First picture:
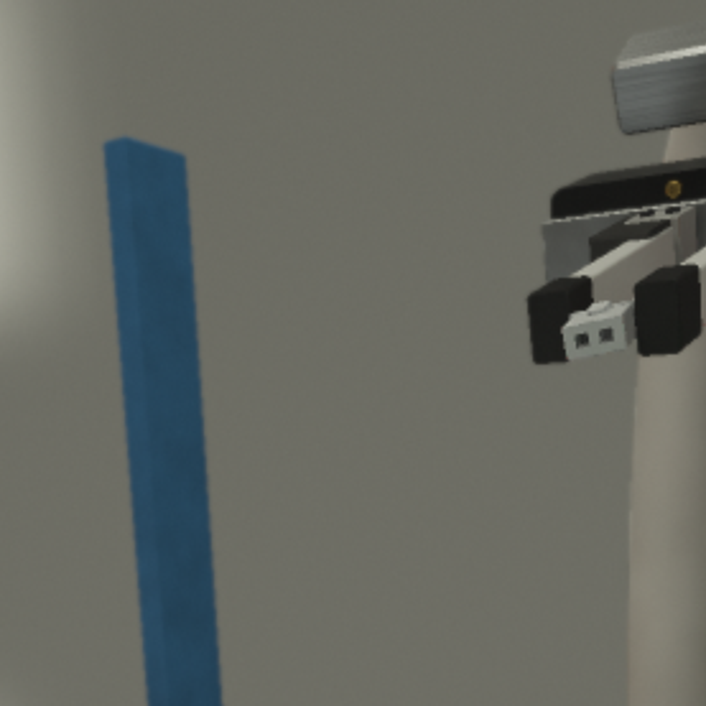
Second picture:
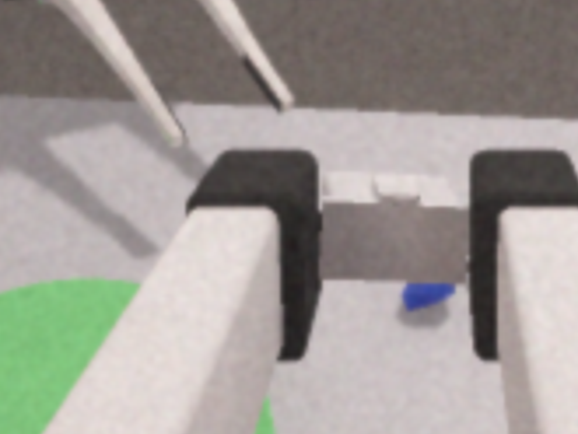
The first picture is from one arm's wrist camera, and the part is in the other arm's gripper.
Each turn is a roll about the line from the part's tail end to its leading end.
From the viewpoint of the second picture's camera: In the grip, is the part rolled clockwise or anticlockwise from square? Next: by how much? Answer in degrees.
5° clockwise
